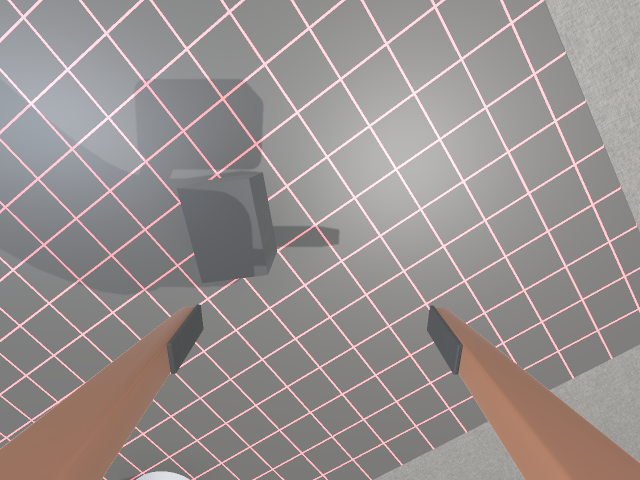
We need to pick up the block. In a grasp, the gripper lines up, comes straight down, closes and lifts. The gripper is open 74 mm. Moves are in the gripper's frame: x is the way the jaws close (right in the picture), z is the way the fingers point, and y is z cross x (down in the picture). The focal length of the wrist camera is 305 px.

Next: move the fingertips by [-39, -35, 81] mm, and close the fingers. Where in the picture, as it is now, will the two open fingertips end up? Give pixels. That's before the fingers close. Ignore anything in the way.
[178, 181] and [313, 183]

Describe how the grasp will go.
It's held firmly, and lifts cleanly.

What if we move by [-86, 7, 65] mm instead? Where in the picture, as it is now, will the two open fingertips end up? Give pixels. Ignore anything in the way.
[86, 263] and [225, 264]

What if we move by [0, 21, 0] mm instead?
[208, 371] and [421, 371]

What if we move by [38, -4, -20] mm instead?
[320, 346] and [600, 347]

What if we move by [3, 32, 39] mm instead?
[245, 333] and [399, 333]
